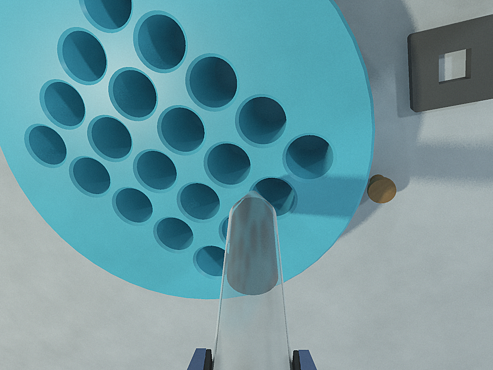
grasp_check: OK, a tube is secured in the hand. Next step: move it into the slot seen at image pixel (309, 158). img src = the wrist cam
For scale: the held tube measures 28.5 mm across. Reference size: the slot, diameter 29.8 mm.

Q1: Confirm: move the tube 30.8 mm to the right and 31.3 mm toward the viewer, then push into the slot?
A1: No. Tilt the tube's tail end 10 degrees to the left and 3 degrees toward the viewer, pivoting on its tip. Then make that move, and slide it straight in.
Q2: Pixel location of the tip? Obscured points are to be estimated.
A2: [252, 195]
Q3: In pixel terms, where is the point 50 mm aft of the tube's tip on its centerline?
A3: [252, 244]
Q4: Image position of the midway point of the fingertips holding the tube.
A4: [252, 360]
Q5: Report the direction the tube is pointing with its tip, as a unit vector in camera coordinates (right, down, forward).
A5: [0.02, -0.50, 0.87]
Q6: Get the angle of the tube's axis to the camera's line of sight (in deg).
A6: 32 degrees
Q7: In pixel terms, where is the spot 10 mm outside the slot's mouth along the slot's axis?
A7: [309, 164]
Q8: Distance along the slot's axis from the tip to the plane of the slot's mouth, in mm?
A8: 4.0 mm
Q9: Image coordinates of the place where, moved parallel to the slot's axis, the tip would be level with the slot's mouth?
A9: [253, 192]
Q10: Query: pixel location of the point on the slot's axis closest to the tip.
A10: [309, 161]
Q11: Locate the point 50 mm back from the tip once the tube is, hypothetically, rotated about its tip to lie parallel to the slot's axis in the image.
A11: [237, 237]
